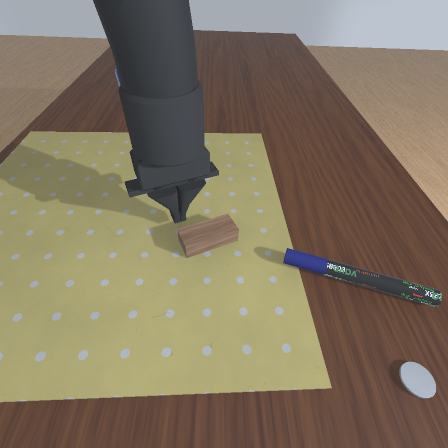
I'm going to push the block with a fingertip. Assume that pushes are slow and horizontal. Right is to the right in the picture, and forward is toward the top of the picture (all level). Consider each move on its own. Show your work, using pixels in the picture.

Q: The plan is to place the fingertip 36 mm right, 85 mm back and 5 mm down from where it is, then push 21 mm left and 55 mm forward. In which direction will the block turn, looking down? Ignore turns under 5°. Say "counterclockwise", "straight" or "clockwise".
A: Center of mass: [208, 235]
Path: [206, 287] to [189, 241]
Looking along the push, its line passes 21 mm left of the center of mass.
Pushing on the left turns it clockwise.
Answer: clockwise

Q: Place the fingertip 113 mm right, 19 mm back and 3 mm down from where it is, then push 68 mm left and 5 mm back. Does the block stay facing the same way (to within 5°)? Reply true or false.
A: Center of mass: [208, 235]
Path: [279, 233] to [218, 235]
The line of the push goes through the center of mass.
That leaves almost no lever to turn it.
Answer: true

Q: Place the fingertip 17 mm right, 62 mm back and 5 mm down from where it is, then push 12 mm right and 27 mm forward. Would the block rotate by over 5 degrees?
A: Center of mass: [208, 235]
Path: [189, 265] to [202, 244]
The line of the push goes through the center of mass.
The fingertip meets that side 50° from head-on, so it slides along it, and the force ends up left of the center of mass.
That turns it clockwise.
Answer: Yes

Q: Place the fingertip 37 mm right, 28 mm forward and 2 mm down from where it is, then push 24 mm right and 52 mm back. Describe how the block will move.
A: Center of mass: [208, 235]
Path: [211, 202] to [232, 235]
Looking along the push, its line passes 24 mm left of the center of mass.
Pushing on the left turns it clockwise.
Answer: It slides, and turns clockwise by about 50° (seen from above).

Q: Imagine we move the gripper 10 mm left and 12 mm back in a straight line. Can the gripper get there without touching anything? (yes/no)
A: Path of the gripper's tip: [178, 217] to [167, 224]
Height above the table: 11 mm to 11 mm
Nothing is in the way.
Answer: yes
